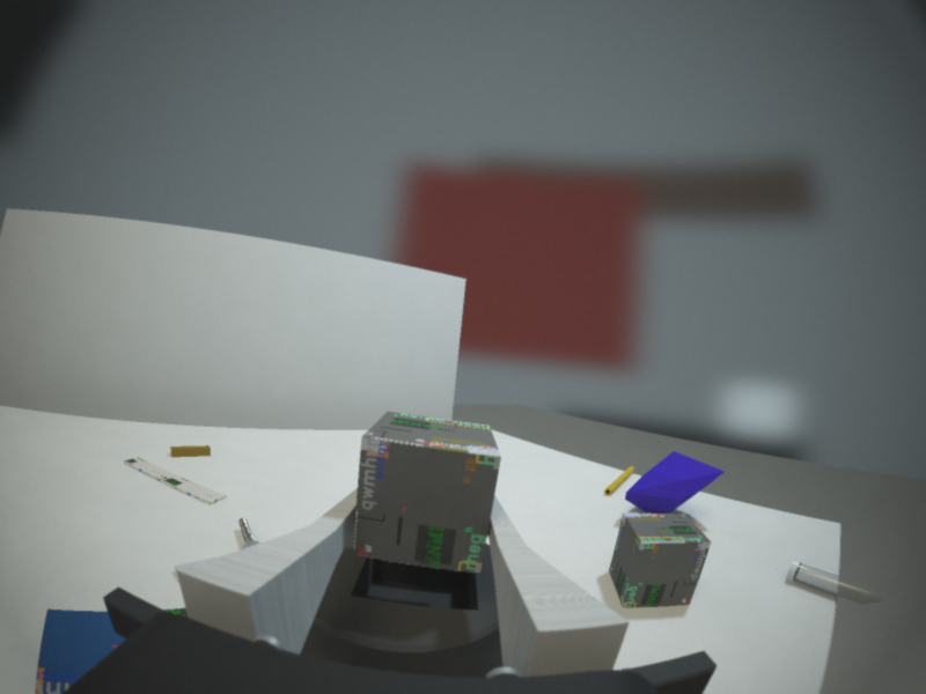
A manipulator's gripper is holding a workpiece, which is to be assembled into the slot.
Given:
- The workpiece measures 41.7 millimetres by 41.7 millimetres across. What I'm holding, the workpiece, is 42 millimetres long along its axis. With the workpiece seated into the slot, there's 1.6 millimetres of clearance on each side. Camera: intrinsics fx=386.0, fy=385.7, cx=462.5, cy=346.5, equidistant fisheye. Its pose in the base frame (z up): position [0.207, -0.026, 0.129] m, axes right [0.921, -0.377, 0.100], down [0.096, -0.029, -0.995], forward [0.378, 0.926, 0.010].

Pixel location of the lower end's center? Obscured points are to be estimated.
[421, 536]
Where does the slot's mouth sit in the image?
[419, 572]
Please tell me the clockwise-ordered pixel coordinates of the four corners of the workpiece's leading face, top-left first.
[377, 505], [474, 519], [480, 573], [353, 555]
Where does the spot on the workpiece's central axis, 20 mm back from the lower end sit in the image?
[427, 489]
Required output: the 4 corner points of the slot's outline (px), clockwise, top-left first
[374, 539], [473, 550], [478, 610], [350, 595]
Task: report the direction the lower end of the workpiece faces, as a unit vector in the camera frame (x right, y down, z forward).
[-0.14, 0.99, 0.01]
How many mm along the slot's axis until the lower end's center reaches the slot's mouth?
18.6 mm
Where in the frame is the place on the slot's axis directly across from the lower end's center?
[422, 533]
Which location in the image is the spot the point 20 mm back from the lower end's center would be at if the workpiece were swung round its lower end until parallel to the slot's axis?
[425, 488]
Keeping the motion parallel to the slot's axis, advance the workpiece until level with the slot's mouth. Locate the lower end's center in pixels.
[418, 576]
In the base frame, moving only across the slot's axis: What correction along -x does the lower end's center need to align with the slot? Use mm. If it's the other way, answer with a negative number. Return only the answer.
-1.1
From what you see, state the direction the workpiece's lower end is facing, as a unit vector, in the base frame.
[-0.03, 0.04, -1.00]
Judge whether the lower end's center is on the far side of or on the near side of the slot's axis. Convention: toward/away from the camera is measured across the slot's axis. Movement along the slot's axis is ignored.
Near side
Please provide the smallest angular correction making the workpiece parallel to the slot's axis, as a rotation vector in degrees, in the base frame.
[-2, -2, 0]
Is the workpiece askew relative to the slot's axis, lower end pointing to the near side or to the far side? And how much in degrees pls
1° to the far side
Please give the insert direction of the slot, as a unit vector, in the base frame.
[0.00, 0.00, -1.00]
